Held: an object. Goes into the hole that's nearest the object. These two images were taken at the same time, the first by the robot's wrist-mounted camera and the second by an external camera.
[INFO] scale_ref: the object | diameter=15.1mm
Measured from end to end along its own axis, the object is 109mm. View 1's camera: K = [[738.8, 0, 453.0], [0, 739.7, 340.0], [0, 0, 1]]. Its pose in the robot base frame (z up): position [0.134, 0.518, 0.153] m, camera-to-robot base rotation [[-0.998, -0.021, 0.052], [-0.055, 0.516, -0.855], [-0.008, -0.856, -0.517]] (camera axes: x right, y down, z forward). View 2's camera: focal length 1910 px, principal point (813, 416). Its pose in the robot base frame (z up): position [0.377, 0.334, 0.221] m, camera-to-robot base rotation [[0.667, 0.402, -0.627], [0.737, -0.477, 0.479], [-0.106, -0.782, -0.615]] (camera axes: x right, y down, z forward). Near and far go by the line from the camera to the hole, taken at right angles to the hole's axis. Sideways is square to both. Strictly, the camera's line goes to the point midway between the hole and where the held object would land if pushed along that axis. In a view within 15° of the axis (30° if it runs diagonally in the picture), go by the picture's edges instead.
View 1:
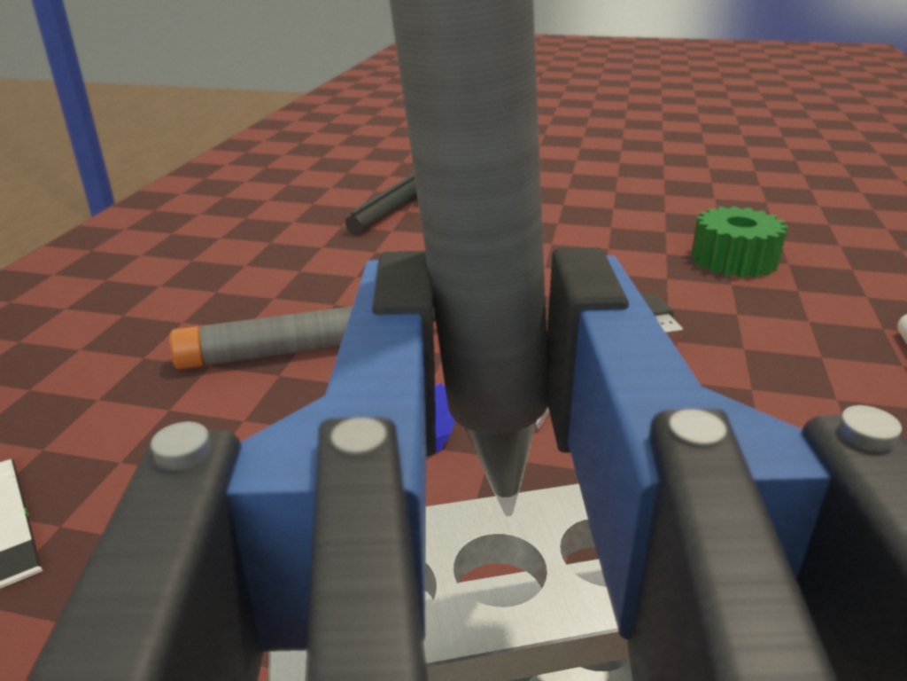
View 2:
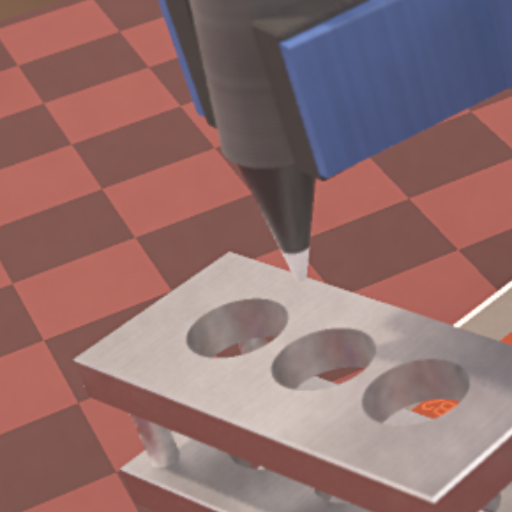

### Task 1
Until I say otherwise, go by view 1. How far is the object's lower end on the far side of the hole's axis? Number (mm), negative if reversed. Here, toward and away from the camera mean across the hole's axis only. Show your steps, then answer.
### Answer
View 1: lower end at (508, 513), hole at (500, 568)
View 2: lower end at (301, 278), hole at (323, 358)
Let g be the gap along the axis, d the offset away from view 1's camera, and s the offset to the right in view 1
s ≈ 1.1 mm
In view 1 it looks 8.9 mm out along the axis: 0.67 g + 0.75 d = 8.9
In view 2 it looks 12.8 mm out along the axis: 0.84 g - 0.18 d + 0.52 s = 12.8
Solving: g = 14.4 mm, d = -1.0 mm
Final answer: -1.0
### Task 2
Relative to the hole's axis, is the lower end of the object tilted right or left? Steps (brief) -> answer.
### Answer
Lower end at (508, 513)
50 mm back along its center line: (484, 247)
If it were straight, that would be at (519, 234)
The difference has a component of 34.9 px left
At about 7.7 px/mm, that's 34.9 / 7.7 = 4.5 mm
Its upper end leans asin(4.5 / 50) = 5° that way, so its lower end points right
Final answer: Right
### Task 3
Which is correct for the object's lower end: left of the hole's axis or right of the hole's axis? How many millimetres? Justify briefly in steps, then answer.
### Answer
Lower end at (508, 513), hole at (500, 568)
Gap along the axis ≈ 14.4 mm
Pushed straight in, it lands at (506, 572)
Its miss has a component of 6.2 px right
Scale that way ≈ 5.65 px/mm
Offset = 6.2 / 5.65 = 1.1 mm
Final answer: Right, 1.1 mm
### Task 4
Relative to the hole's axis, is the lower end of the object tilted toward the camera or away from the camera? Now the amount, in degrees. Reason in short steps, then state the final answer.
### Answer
If it were straight, the object would be seen about 46° from end-on
It's seen about 42° from end-on
Its upper end leans 46 - 42 = 4° toward the camera, so its lower end points away from the camera
Final answer: Away, 4°
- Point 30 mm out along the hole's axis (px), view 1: (504, 435)
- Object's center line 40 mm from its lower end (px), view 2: (256, 47)
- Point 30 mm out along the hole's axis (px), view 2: (270, 197)
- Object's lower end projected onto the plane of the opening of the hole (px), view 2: (325, 353)
